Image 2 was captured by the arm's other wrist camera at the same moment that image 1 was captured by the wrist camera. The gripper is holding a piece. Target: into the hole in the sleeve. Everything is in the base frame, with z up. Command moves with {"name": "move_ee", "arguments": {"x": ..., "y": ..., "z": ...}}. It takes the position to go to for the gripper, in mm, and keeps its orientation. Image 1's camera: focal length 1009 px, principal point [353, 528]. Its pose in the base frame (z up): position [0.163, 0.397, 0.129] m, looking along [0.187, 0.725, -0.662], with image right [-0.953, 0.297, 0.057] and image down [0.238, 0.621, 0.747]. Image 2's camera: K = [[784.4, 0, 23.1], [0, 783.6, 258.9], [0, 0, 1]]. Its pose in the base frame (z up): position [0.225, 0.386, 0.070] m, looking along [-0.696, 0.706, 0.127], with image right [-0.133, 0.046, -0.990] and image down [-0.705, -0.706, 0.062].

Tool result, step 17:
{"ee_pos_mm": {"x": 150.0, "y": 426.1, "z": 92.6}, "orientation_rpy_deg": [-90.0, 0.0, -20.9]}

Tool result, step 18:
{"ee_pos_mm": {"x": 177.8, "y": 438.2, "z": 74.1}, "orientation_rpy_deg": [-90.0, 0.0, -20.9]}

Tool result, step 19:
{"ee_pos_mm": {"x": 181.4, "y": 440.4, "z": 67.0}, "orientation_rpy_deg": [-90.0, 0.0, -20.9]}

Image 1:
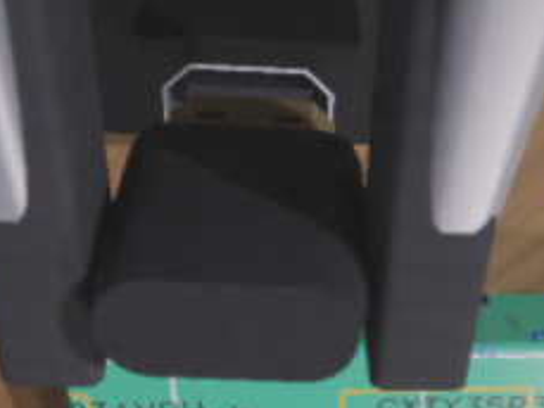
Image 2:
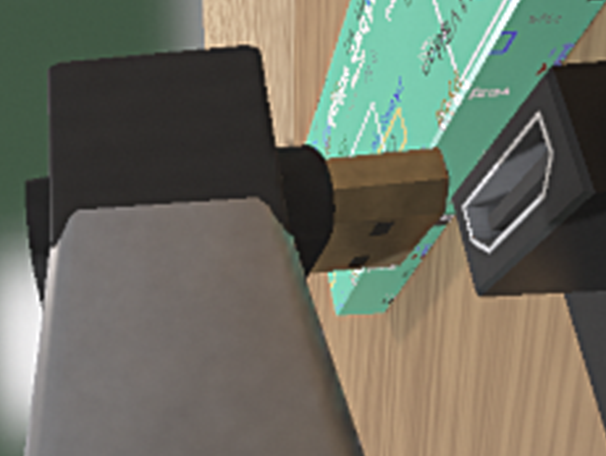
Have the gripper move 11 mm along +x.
{"name": "move_ee", "arguments": {"x": 192.4, "y": 440.4, "z": 67.0}}
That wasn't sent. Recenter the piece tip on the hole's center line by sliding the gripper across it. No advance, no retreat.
{"name": "move_ee", "arguments": {"x": 182.2, "y": 441.4, "z": 67.0}}
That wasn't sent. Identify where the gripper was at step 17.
{"x": 150.0, "y": 426.1, "z": 92.6}
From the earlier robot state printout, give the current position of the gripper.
{"x": 181.4, "y": 440.4, "z": 67.0}
